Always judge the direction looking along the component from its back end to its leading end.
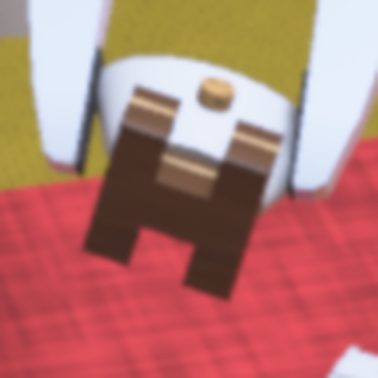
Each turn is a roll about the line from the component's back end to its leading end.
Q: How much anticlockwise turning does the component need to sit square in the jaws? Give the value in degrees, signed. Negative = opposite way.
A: -14
